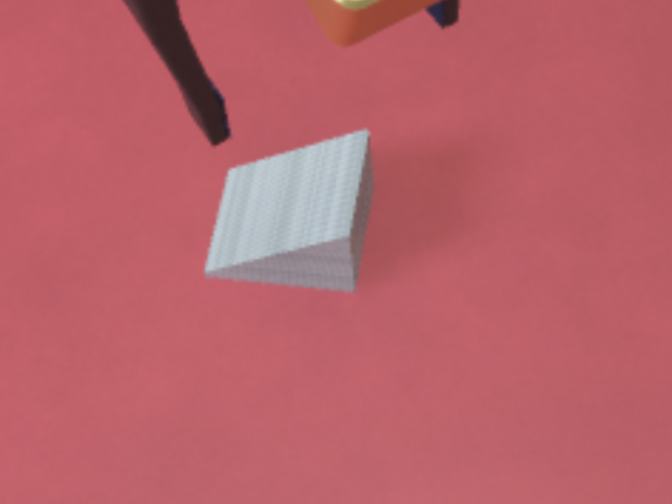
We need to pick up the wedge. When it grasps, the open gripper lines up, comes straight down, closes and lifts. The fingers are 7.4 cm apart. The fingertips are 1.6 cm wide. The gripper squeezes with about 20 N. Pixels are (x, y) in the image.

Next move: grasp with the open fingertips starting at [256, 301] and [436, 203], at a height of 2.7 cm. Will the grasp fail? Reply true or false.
true
